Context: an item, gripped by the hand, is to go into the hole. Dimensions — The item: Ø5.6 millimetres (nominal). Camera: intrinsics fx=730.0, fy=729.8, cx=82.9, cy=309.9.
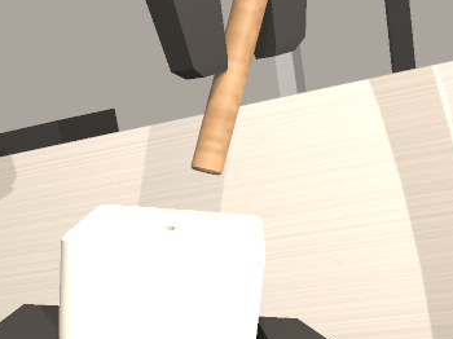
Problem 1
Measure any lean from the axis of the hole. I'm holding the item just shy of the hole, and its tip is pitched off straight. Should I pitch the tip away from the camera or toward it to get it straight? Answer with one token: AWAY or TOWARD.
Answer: AWAY
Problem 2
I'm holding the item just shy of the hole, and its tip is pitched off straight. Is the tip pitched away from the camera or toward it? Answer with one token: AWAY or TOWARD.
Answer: TOWARD
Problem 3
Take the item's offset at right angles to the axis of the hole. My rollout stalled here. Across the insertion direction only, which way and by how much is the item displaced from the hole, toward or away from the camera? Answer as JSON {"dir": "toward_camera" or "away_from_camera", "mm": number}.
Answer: {"dir": "away_from_camera", "mm": 3.7}
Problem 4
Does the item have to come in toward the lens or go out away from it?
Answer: in
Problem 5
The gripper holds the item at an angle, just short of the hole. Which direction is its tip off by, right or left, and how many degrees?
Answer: Left, 10 degrees
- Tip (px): (205,172)
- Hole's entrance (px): (157,227)
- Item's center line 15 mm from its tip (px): (228,85)
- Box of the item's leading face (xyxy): [192, 169, 218, 175]
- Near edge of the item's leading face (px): (206,171)
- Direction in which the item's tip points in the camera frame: [-0.23, 0.96, 0.17]
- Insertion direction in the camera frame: [-0.04, 0.95, 0.31]
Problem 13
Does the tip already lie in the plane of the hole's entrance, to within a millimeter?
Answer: No
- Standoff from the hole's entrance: 0.96 cm
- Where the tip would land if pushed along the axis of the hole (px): (201,226)
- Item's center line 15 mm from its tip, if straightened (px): (213,82)
